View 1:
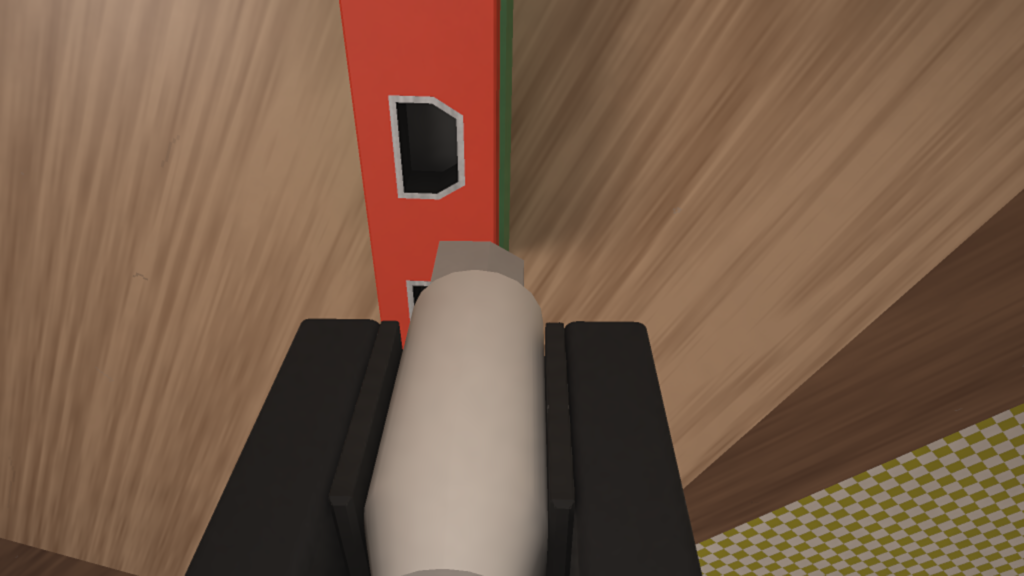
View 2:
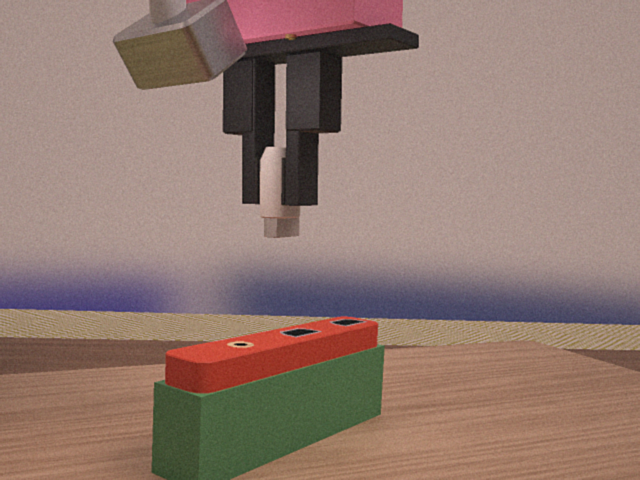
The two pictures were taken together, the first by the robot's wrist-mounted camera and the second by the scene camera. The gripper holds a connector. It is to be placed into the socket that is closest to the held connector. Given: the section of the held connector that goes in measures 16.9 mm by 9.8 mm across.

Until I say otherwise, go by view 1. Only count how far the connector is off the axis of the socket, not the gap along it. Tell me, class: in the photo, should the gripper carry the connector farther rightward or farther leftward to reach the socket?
It should carry it farther leftward.

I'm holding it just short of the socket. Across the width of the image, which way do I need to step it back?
To the left.

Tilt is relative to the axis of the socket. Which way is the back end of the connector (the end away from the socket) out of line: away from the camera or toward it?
Toward it

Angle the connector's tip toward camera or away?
toward

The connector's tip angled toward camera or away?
away

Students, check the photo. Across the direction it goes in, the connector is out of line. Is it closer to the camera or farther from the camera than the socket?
Closer

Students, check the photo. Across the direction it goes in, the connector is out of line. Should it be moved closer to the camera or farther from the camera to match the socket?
Farther
